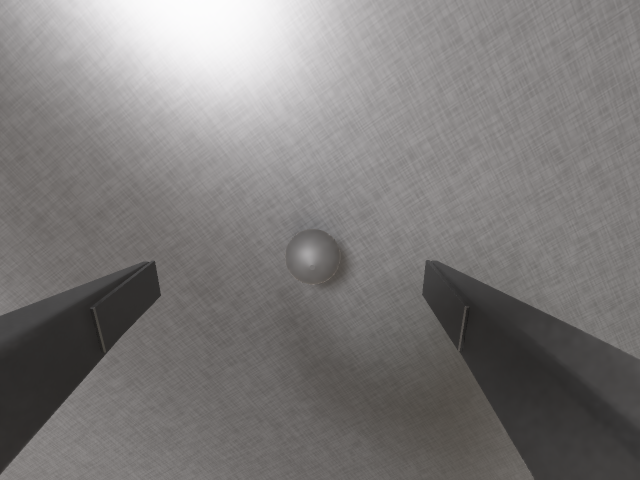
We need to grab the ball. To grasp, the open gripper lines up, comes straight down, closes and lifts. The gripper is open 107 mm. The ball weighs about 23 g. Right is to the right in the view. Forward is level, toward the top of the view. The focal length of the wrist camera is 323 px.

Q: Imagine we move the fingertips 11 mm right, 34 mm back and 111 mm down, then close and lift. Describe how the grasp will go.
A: It's held firmly, and lifts cleanly.

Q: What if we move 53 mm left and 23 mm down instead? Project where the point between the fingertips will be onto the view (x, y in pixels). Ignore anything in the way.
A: (183, 257)

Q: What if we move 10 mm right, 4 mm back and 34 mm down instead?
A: (317, 256)

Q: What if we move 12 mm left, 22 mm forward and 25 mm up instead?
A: (243, 246)

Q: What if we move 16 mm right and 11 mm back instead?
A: (330, 301)

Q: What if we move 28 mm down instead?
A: (295, 253)

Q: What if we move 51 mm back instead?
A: (294, 380)

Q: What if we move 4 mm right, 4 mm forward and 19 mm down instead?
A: (303, 252)
